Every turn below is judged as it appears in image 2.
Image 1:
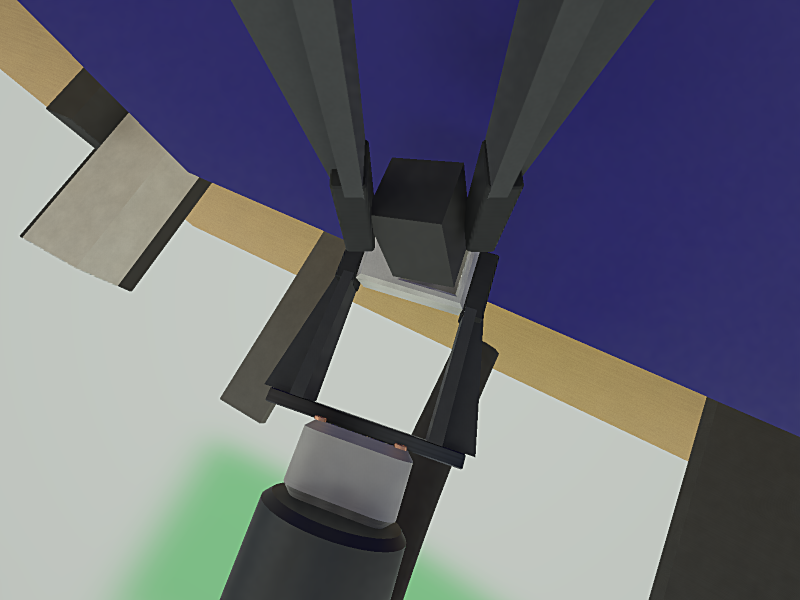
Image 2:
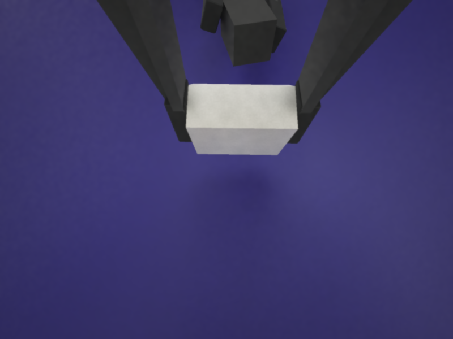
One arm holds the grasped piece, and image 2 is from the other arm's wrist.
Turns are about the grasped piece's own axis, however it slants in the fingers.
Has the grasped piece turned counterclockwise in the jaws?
Yes
